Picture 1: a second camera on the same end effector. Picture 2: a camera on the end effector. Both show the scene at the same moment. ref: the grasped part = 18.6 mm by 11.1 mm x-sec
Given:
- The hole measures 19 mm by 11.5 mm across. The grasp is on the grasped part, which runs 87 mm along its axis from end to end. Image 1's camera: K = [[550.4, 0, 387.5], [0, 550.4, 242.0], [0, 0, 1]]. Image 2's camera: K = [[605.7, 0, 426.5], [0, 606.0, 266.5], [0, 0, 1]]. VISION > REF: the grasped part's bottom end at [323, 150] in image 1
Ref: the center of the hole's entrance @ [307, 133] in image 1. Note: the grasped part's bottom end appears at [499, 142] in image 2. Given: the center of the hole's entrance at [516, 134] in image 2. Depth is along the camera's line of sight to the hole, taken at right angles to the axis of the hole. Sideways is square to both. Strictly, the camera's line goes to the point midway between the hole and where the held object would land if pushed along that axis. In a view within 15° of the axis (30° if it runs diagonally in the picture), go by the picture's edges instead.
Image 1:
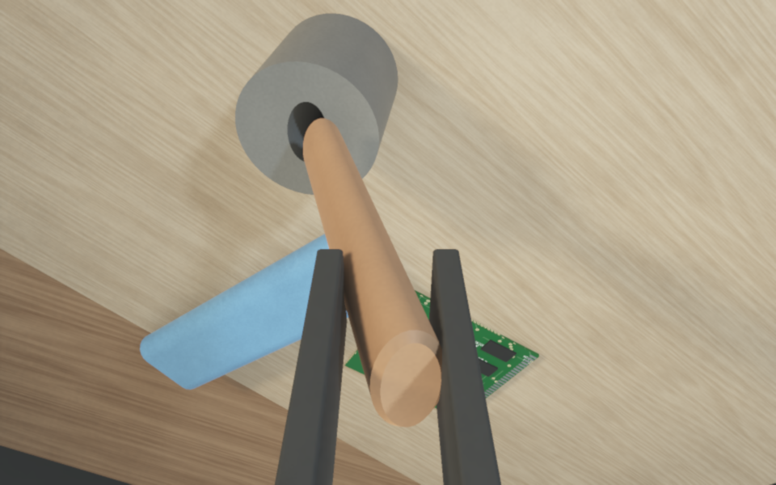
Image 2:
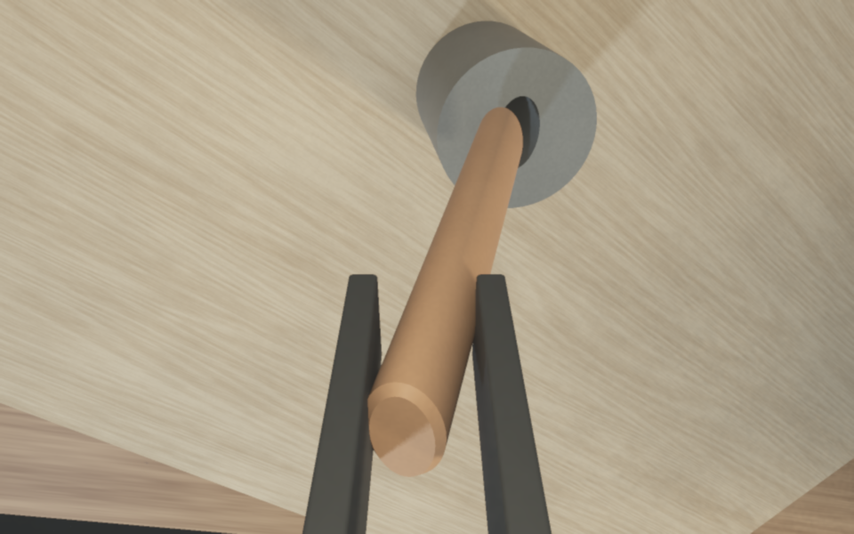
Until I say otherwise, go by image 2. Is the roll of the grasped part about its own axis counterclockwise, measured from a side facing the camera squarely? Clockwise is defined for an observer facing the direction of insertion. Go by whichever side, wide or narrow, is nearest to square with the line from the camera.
yes

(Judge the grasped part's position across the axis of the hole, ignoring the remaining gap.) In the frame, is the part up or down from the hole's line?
It's up from the line in the frame.

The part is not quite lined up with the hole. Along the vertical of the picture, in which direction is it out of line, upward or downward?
Upward

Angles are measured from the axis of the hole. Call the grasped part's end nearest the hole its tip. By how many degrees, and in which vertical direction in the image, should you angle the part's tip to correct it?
7.0° down

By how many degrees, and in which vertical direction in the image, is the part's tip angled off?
7.0° up

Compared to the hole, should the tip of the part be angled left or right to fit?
Left.

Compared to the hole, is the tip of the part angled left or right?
Right.

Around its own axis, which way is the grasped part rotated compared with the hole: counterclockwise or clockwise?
counterclockwise

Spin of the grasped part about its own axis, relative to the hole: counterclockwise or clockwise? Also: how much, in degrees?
6.6° counterclockwise

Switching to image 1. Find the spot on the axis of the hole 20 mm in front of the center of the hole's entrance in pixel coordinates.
[287, 170]

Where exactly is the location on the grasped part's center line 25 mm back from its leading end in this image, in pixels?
[338, 190]

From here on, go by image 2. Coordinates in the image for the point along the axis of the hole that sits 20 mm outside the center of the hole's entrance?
[540, 162]

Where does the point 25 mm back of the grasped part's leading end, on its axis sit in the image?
[482, 194]

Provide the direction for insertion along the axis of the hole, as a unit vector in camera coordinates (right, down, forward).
[-0.14, -0.50, 0.85]

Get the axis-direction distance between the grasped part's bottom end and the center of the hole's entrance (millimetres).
7.5

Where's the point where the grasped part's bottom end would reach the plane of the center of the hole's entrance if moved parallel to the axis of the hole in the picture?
[492, 132]

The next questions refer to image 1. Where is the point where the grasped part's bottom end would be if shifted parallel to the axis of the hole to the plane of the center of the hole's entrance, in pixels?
[329, 137]

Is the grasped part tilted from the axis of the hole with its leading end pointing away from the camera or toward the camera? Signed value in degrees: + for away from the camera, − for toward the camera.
16.9

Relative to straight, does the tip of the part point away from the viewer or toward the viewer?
away
